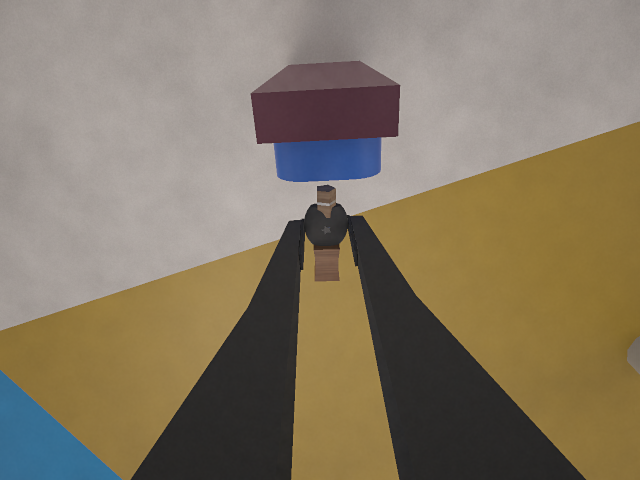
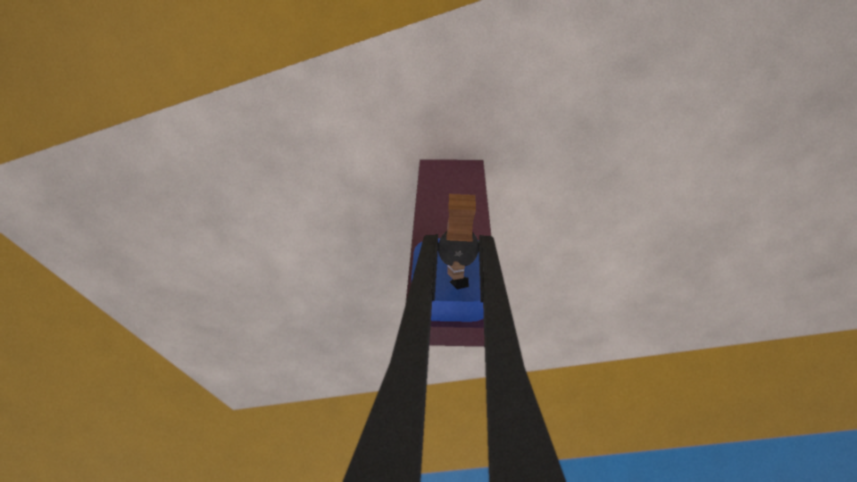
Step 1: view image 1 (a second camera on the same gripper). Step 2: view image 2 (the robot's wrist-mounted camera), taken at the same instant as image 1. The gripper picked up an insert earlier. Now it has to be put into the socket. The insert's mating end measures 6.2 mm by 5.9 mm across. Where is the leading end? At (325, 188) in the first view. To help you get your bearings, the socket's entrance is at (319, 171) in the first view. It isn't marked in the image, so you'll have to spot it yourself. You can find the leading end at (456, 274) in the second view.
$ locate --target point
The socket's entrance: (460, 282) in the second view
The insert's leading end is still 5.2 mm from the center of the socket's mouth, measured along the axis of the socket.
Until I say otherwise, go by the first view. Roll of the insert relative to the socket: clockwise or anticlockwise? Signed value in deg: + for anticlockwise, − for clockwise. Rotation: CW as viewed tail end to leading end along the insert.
-1
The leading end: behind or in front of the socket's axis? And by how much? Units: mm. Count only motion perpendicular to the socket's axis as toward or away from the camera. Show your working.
The first view: leading end at (325, 188), socket at (319, 171)
The second view: leading end at (456, 274), socket at (460, 282)
Let g be the gap along the axis, d the offset away from the first view's camera, and s the offset to the right in the first view
s ≈ 1.6 mm
In the first view it looks 5.3 mm out along the axis: 0.95 g - 0.3 d = 5.3
In the second view it looks 2.8 mm out along the axis: 0.67 g + 0.74 d - 0.03 s = 2.8
Solving: g = 5.3 mm, d = -0.9 mm
Final answer: 0.9 mm in front
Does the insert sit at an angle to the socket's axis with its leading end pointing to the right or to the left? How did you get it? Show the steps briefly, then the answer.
Leading end at (325, 188)
30 mm back along its center line: (326, 269)
If it were straight, that would be at (329, 271)
The difference has a component of 2.7 px to the left
At about 2.91 px/mm, that's 2.7 / 2.91 = 0.9 mm
Its tail end leans asin(0.9 / 30) = 2° that way, so its leading end points to the right
Final answer: Right
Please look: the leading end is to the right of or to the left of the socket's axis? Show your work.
Leading end at (325, 188), socket at (319, 171)
Gap along the axis ≈ 5.2 mm
Pushed straight in, it lands at (324, 171)
Its miss has a component of 5.2 px to the right
Scale that way ≈ 3.33 px/mm
Offset = 5.2 / 3.33 = 1.6 mm
Final answer: Right
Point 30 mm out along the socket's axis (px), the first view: (324, 257)
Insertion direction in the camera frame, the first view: [-0.05, -0.88, -0.46]
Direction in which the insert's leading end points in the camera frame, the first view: [-0.02, -0.86, -0.51]
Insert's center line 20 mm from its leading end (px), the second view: (459, 231)
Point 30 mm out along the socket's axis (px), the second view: (463, 220)
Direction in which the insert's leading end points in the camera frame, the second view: [-0.02, 0.77, 0.64]
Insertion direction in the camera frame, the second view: [0.02, 0.74, 0.68]
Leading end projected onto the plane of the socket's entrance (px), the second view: (455, 283)
